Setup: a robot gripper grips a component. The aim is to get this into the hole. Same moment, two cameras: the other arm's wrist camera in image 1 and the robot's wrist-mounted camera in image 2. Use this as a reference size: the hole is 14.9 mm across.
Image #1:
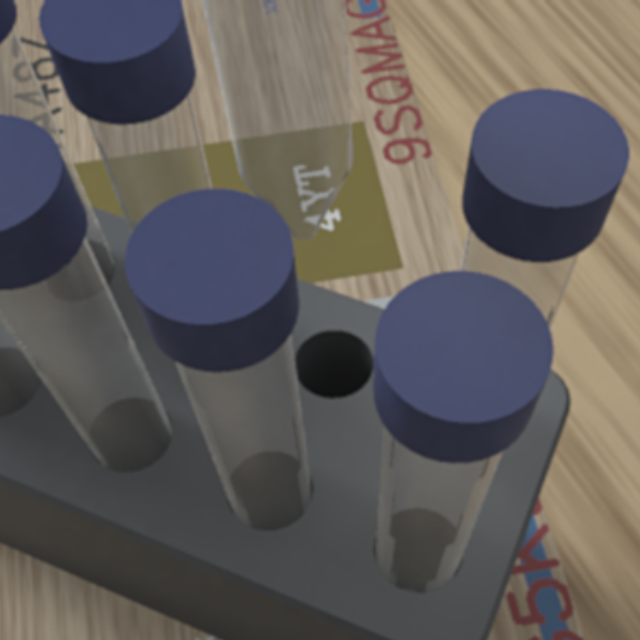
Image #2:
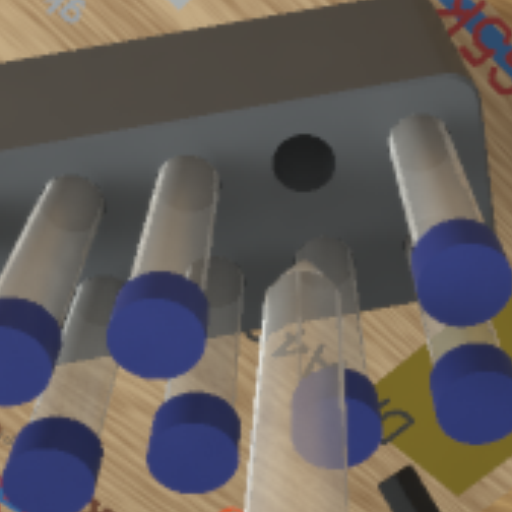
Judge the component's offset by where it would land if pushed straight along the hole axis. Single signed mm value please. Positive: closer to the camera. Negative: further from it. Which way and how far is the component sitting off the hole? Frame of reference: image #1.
3.0

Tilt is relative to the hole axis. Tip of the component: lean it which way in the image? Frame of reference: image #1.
Left

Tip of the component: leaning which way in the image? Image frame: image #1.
Right

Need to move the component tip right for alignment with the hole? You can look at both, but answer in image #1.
Yes

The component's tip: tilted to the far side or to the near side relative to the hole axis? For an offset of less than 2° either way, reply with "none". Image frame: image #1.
none

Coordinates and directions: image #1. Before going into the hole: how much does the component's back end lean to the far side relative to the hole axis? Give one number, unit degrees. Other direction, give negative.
+1.2

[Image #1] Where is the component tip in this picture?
[304, 229]

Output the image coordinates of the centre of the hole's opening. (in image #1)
[333, 363]

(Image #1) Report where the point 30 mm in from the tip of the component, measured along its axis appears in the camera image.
[279, 33]

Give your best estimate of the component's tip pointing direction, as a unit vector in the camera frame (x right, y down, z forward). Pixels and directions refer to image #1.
[0.03, 0.43, 0.90]

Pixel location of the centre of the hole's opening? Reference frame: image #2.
[304, 163]

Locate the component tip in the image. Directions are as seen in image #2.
[304, 268]

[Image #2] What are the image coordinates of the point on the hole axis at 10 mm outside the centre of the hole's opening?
[304, 181]

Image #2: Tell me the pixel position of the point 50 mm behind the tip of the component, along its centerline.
[299, 437]

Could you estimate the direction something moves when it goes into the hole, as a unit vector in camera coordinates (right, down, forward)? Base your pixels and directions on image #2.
[-0.08, -0.43, 0.90]

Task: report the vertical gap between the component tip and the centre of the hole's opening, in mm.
40.8 mm

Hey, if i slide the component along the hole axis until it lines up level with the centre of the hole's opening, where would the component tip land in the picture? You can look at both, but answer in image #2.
[300, 180]

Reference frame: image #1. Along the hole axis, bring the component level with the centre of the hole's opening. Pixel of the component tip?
[317, 378]

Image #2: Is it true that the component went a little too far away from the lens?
Yes

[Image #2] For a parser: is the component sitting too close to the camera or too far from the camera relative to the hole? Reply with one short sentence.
It is too far from the camera.

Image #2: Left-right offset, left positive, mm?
0.9 mm

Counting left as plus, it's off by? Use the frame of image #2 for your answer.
0.9 mm

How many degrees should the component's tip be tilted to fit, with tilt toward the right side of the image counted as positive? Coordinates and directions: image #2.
-2.0°
